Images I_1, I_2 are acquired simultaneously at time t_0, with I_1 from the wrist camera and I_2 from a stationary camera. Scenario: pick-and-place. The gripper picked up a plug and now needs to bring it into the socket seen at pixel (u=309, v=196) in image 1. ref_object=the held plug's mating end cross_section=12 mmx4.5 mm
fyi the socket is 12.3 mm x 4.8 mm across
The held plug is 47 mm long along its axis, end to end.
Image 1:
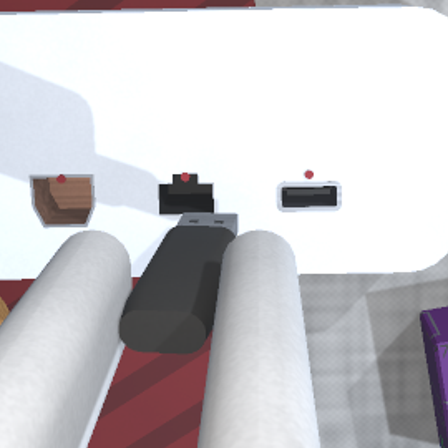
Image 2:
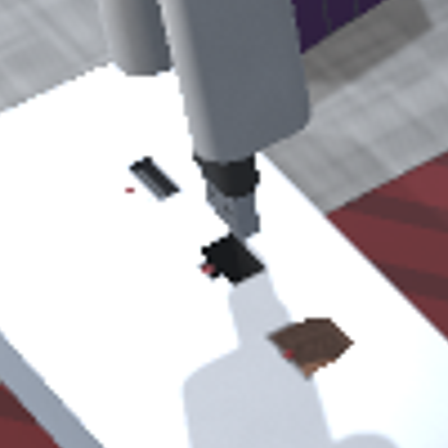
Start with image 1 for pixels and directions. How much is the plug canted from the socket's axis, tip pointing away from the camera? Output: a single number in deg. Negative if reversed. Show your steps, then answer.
Tip at [210, 222]
30 mm back along its center line: [184, 282]
If it were straight, that would be at [198, 282]
The difference has a component of 0.6 px away from the camera
At about 5.31 px/mm, that's 0.6 / 5.31 = 0.1 mm
Its back end leans asin(0.1 / 30) = 0° that way
=> 0
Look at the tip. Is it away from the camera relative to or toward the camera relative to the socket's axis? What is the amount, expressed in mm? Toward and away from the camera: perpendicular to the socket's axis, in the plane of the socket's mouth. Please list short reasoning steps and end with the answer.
Image 1: tip at [210, 222], socket at [309, 196]
Image 2: tip at [233, 217], socket at [154, 178]
Let g be the gap along the axis, d the offset away from image 1's camera, and s the offset to the right in image 1
s ≈ -21.7 mm
In image 1 it looks 0.7 mm out along the axis: 0.32 g + 0.92 d + 0.22 s = 0.7
In image 2 it looks -9.6 mm out along the axis: 0.75 g + 0.24 d + 0.62 s = -9.6
Solving: g = 3.6 mm, d = 4.7 mm
=> away, 4.7 mm
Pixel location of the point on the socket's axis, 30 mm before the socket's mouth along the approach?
[321, 249]
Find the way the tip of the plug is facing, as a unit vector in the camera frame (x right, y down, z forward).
[0.09, -0.21, 0.97]
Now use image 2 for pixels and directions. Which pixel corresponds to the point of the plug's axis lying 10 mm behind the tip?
[228, 179]
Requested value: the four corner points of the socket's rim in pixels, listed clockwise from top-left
[126, 166], [149, 155], [183, 190], [160, 202]
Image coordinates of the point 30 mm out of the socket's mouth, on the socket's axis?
[126, 54]
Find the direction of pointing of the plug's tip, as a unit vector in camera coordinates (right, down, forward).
[-0.09, 0.63, 0.77]
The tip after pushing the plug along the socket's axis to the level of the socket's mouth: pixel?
[236, 232]
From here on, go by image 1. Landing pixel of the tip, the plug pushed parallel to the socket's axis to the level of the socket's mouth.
[212, 216]
